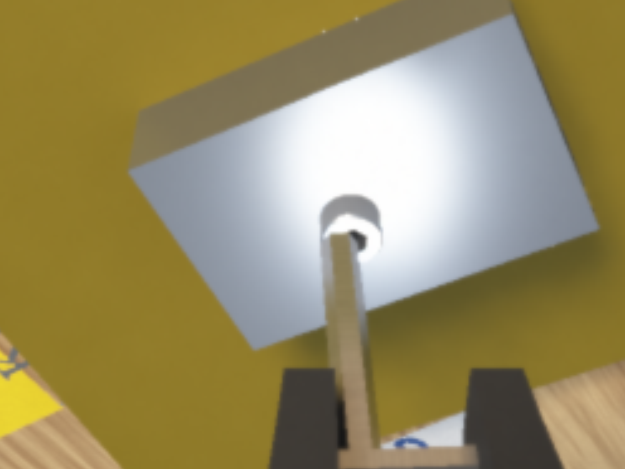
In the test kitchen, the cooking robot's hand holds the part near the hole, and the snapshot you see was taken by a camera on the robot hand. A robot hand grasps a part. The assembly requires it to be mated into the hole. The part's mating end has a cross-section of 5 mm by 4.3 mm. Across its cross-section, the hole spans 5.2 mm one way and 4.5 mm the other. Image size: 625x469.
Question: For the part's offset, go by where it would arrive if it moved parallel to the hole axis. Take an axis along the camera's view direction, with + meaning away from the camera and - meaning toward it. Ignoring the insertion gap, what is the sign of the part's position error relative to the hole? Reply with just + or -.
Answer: -

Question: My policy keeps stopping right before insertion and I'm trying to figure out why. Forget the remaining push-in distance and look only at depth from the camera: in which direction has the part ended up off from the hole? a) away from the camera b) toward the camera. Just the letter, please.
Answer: b

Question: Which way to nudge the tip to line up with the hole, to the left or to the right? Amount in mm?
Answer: Right, 1.8 mm

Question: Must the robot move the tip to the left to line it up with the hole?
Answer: No

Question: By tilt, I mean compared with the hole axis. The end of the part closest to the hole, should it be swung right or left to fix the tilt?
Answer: It should be swung right.

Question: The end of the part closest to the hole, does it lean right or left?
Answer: It leans left.

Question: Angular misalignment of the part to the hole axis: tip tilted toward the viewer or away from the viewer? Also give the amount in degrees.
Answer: Toward, 4°

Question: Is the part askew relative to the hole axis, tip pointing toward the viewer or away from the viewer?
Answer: Toward
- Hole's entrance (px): (351,242)
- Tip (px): (338,242)
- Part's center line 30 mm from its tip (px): (356,430)
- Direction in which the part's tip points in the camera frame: [-0.05, -0.67, 0.74]
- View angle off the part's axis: 44°

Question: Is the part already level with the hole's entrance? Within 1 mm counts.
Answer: No
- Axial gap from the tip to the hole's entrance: 7.9 mm
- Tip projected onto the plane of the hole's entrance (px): (336,205)
